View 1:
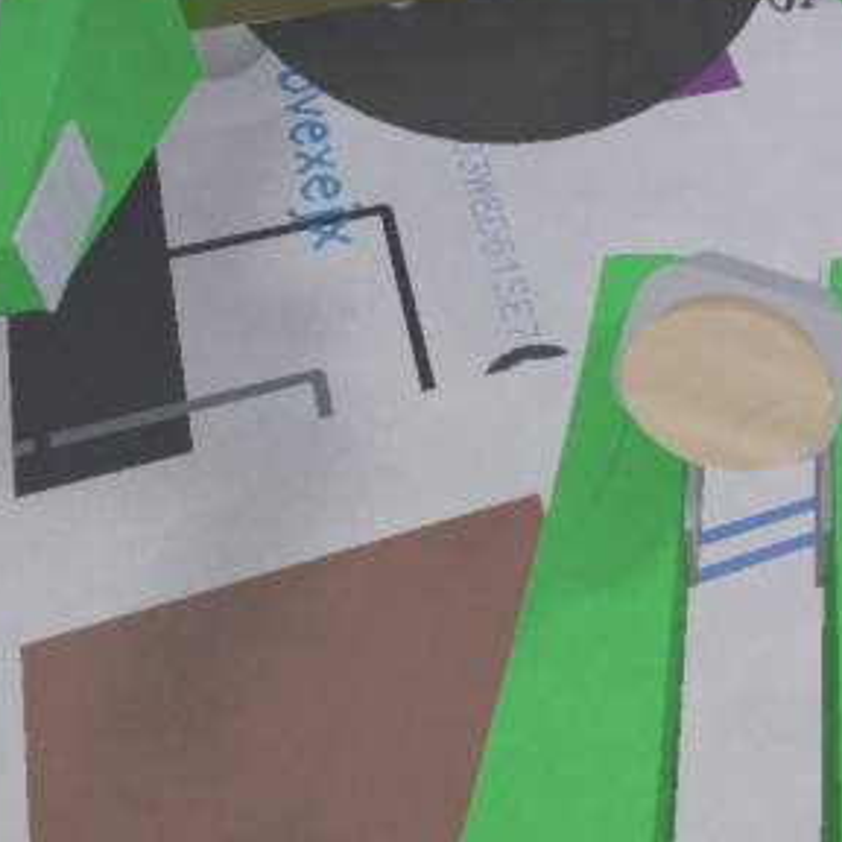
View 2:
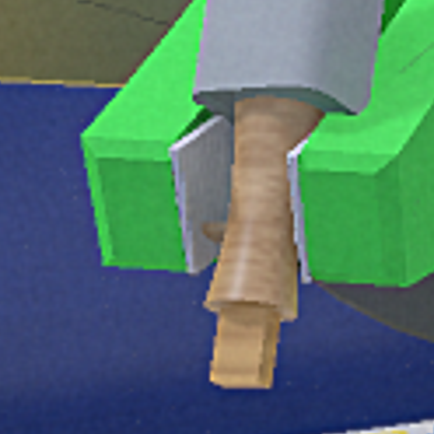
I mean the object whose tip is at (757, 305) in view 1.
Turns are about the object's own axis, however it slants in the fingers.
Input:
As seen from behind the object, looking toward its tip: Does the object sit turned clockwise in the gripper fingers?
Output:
Yes
